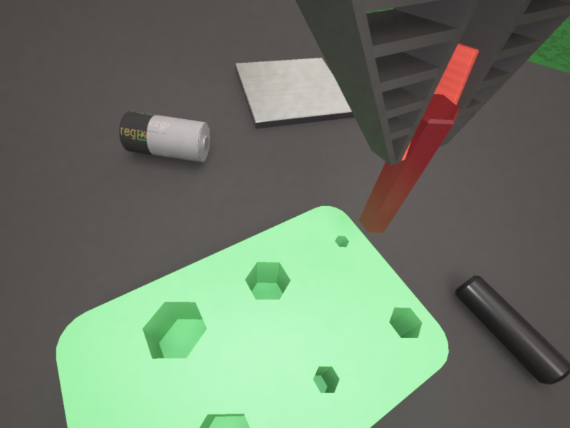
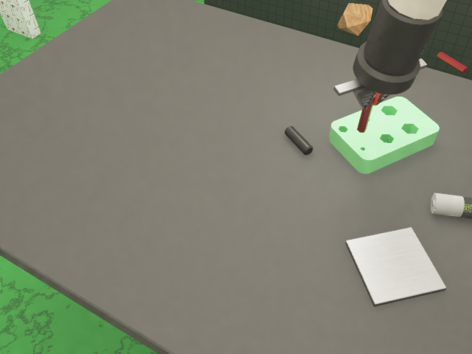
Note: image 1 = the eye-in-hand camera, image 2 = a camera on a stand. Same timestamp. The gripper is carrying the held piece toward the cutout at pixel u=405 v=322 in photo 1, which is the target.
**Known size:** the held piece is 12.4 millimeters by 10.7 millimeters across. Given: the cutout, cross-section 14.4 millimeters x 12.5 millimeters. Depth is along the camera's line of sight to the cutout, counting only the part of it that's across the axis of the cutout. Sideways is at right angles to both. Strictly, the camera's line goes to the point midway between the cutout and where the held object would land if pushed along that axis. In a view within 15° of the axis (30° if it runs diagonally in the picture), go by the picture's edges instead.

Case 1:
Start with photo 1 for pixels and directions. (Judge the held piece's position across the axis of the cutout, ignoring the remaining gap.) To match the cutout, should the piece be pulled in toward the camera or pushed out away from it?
Pulled in
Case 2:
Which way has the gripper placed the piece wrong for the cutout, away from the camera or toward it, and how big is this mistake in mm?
Away from the camera, 10.4 mm.
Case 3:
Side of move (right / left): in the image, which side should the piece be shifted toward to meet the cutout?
Right
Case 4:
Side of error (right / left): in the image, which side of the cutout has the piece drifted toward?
Left
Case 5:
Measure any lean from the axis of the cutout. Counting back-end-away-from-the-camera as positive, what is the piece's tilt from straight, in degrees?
-5 degrees
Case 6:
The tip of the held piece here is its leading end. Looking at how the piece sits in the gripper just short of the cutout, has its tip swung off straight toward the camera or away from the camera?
Its tip has swung 5° away from the camera.
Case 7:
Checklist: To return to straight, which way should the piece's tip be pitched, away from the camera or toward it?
The tip should be pitched 5° toward the camera.
